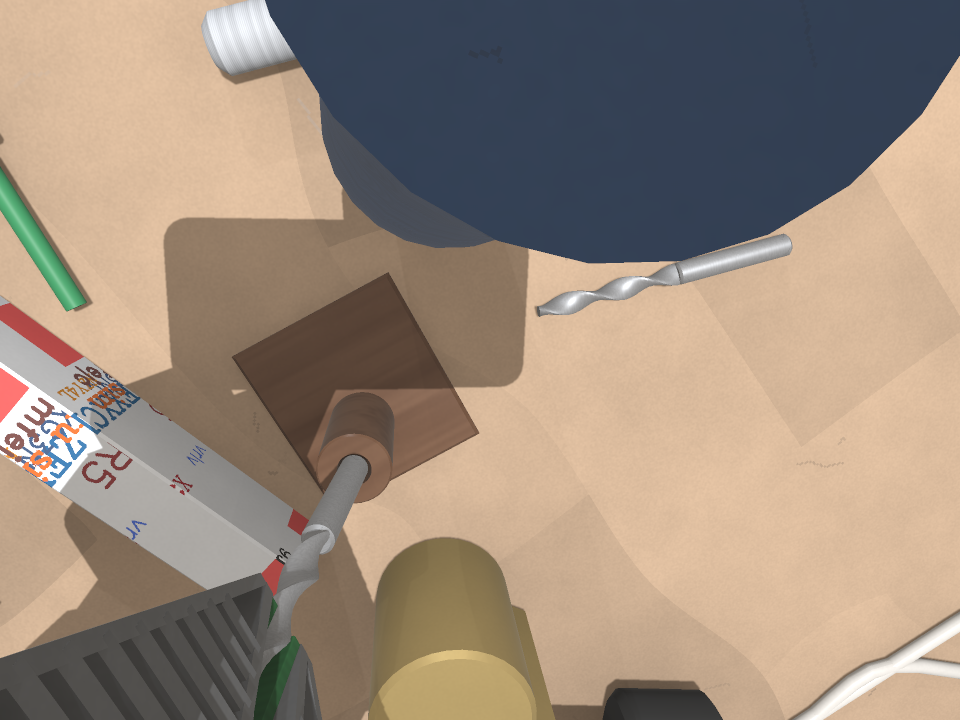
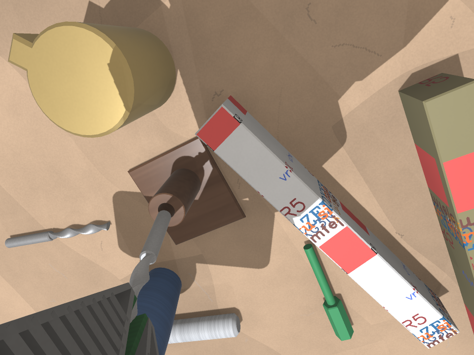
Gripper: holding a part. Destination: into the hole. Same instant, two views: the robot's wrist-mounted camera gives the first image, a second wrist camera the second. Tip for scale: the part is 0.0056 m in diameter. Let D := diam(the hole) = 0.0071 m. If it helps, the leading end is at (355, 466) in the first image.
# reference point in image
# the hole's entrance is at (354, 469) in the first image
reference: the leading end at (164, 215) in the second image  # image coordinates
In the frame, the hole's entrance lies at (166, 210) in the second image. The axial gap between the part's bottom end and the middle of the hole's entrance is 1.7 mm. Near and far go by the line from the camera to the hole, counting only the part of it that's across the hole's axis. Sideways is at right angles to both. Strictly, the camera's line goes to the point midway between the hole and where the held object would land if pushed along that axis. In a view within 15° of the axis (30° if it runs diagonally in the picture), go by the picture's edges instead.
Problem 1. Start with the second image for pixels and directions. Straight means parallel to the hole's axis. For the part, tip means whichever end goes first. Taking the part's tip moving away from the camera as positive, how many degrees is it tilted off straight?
5°
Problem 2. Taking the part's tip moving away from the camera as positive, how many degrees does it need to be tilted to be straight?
-5°
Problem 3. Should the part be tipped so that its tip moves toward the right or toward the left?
Its tip should move toward the right.
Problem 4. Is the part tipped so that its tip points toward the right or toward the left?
Its tip points toward the left.
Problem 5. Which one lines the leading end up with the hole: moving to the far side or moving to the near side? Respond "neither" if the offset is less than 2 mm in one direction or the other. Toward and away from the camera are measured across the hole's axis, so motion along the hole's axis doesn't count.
neither
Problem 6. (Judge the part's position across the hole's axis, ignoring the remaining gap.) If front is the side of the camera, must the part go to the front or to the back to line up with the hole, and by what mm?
To the front, 1.4 mm.
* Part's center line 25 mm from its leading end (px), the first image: (323, 528)
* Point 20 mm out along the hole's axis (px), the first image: (345, 516)
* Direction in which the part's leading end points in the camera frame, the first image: [0.02, -0.26, 0.96]
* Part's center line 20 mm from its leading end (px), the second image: (153, 243)
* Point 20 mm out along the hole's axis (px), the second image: (148, 237)
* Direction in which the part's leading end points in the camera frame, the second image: [-0.02, -0.38, 0.93]
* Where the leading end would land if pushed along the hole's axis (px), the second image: (165, 213)
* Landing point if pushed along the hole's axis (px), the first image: (355, 463)
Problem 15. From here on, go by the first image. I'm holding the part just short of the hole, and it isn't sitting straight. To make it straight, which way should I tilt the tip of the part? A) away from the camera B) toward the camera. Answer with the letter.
A
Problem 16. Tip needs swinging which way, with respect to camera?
Away from the camera.
